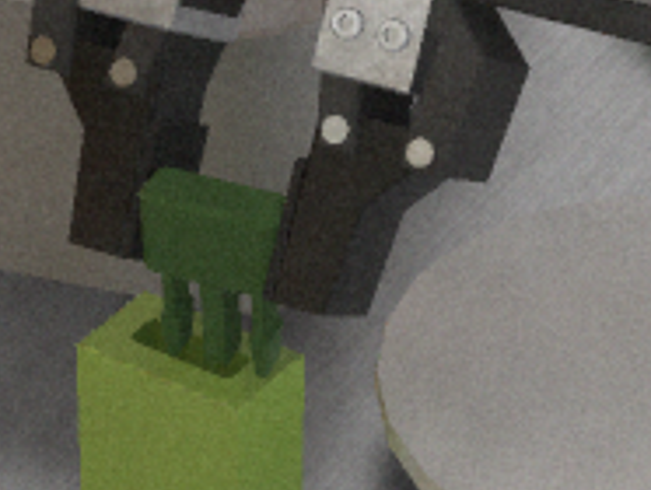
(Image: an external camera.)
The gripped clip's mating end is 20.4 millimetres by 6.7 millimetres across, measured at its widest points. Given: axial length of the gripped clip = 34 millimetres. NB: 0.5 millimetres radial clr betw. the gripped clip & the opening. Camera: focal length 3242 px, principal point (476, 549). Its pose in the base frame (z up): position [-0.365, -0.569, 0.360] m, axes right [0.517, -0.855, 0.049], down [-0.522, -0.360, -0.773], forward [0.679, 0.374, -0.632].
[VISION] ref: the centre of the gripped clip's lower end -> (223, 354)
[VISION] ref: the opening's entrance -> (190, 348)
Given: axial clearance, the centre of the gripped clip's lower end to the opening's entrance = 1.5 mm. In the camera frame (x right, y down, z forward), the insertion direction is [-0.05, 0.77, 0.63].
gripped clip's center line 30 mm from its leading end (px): (215, 214)
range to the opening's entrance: 56.0 cm
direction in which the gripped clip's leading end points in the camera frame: [-0.01, 0.73, 0.69]
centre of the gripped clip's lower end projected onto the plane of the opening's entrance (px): (223, 361)
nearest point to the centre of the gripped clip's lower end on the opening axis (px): (190, 341)
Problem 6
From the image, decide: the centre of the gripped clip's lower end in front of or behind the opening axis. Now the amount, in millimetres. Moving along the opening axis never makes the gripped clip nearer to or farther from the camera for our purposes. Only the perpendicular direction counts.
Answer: in front, 4 mm
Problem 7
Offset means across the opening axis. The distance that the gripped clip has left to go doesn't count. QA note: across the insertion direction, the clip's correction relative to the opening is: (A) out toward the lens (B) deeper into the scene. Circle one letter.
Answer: B
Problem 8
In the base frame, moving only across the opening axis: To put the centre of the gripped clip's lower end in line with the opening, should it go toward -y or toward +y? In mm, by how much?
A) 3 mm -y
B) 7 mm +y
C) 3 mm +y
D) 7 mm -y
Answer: B
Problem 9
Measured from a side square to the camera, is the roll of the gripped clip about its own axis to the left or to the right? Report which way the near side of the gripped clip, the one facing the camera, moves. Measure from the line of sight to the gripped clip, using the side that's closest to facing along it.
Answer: left
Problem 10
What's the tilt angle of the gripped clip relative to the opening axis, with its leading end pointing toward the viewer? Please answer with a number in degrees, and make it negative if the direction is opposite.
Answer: -4
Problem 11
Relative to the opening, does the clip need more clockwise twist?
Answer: Yes.
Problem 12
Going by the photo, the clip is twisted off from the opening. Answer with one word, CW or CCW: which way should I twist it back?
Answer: CW
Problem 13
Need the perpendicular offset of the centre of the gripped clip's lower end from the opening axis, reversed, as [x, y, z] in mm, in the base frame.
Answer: [-0.2, 6.8, 0.0]
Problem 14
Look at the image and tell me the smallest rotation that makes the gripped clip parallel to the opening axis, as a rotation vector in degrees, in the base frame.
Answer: [0, 5, 0]
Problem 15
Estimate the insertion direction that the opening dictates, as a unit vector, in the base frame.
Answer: [0.00, 0.00, -1.00]
